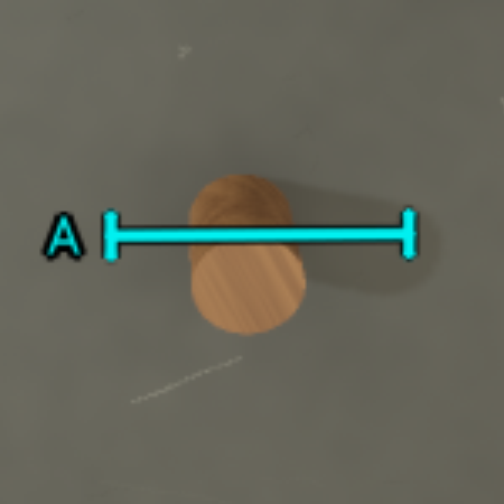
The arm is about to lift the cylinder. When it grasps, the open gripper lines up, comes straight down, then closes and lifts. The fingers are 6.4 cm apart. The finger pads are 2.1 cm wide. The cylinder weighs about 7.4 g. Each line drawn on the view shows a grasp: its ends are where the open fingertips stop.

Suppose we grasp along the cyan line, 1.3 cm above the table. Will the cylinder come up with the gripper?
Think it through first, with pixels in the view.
Open fingertips: [111, 235] and [408, 233]
Way in: clear.
The fingers overlap it by 1.6 cm from their tips.
Width at the pads: 2.2 cm
Once gripped, the pads press on it head-on.
Weight: about 7.4 g
Center of mass: [244, 251], 0.3 cm horizontally from the middle of where it's gripped
The pads can hold that.
Answer: Yes
